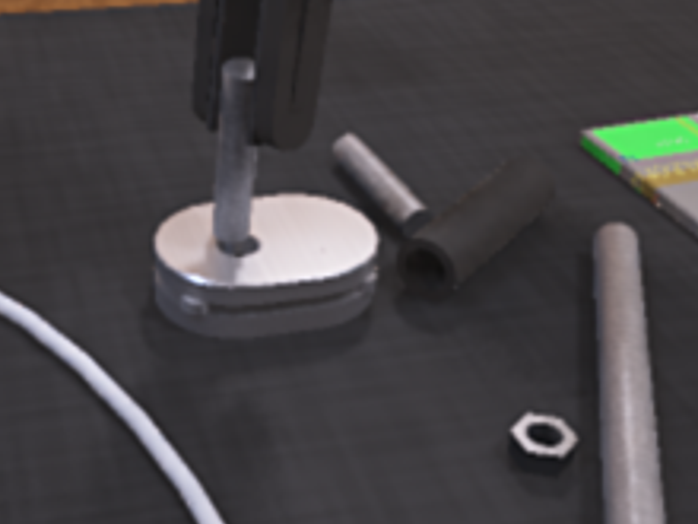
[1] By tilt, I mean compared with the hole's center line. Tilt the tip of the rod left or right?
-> Right
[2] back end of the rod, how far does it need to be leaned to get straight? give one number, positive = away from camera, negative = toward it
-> +5°
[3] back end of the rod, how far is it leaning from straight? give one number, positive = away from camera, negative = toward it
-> -5°
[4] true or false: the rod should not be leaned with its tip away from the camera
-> true
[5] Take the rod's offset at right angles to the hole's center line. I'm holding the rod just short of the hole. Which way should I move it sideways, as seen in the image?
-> Right.
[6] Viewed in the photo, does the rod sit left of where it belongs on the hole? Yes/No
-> Yes
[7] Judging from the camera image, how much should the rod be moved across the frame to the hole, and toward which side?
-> 1.7 mm toward the right
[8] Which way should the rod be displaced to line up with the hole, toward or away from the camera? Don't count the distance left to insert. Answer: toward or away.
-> toward
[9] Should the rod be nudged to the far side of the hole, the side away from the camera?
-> No
